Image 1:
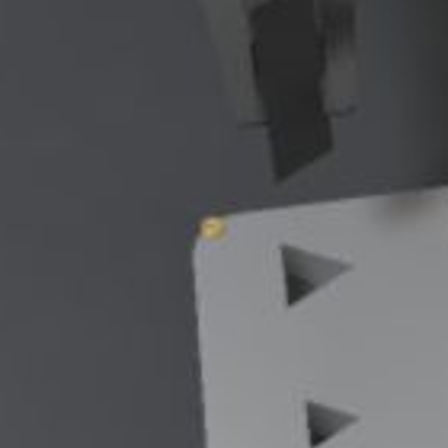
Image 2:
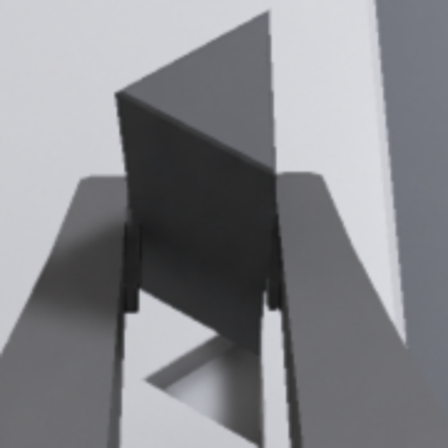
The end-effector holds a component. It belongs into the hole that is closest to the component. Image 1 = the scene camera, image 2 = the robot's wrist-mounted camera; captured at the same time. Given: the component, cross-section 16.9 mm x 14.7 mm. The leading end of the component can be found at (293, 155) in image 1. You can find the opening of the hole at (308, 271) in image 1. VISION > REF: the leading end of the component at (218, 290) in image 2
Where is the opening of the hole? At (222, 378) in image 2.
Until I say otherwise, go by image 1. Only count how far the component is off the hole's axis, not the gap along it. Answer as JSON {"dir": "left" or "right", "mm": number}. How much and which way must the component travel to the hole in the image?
{"dir": "left", "mm": 0.8}
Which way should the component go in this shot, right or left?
It should go left.
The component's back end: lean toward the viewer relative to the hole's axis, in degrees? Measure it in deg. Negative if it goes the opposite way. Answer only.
0
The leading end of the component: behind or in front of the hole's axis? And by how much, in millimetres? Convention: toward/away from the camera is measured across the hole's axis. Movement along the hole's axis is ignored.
Behind, 0.2 mm
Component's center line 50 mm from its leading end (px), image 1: (271, 9)
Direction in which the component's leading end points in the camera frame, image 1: [0.10, 0.75, 0.66]
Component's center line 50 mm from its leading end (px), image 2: (219, 130)
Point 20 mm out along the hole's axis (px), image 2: (223, 340)
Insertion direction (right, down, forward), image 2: [0.00, 0.56, 0.83]
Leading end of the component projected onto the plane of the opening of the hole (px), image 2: (216, 379)
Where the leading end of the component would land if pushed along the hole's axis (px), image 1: (311, 270)
